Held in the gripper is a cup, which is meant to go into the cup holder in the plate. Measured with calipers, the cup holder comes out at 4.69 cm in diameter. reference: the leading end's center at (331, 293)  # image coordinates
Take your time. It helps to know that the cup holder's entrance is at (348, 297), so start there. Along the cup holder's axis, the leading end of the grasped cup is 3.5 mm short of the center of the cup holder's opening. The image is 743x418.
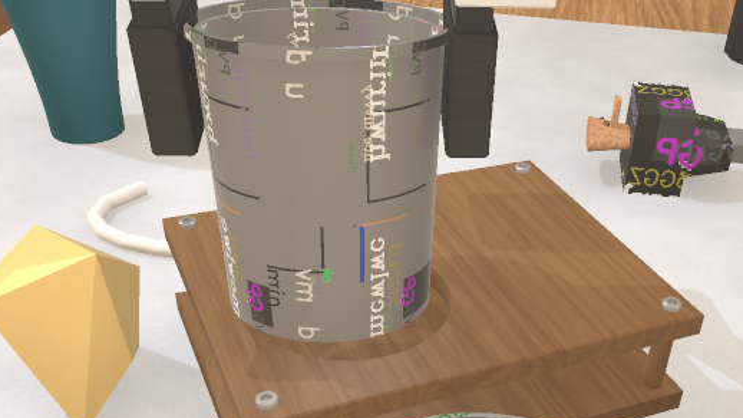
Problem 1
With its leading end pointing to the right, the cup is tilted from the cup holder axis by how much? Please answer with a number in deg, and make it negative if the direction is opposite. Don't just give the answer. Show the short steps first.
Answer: Leading end at (331, 293)
50 mm back along its center line: (321, 57)
If it were straight, that would be at (321, 67)
The difference has a component of 0.1 px to the left
At about 5.38 px/mm, that's 0.1 / 5.38 = 0.0 mm
Its upper end leans asin(0.0 / 50) = 0° that way
So: 0
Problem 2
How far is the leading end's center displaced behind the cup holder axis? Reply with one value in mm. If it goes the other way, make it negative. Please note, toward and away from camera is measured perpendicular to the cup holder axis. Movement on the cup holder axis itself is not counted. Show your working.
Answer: Leading end at (331, 293), cup holder at (348, 297)
Gap along the axis ≈ 3.5 mm
Pushed straight in, it lands at (331, 307)
Its miss has a component of 9.4 px toward the viewer
Scale that way ≈ 2.51 px/mm
Offset = 9.4 / 2.51 = 3.7 mm
So: -3.7
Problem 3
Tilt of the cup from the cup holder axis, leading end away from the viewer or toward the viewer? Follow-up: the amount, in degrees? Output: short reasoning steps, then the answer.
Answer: If it were straight, the cup would be seen about 56° from end-on
It's seen about 63° from end-on
Its upper end leans 63 - 56 = 7° away from the viewer, so its leading end points toward the viewer
So: 7 degrees toward
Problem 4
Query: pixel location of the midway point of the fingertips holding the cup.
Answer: (325, 128)
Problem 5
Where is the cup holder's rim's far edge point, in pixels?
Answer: (346, 244)
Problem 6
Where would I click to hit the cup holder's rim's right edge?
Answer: (451, 294)
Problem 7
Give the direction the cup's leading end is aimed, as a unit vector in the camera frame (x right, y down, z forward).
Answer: [-0.03, 0.84, 0.54]
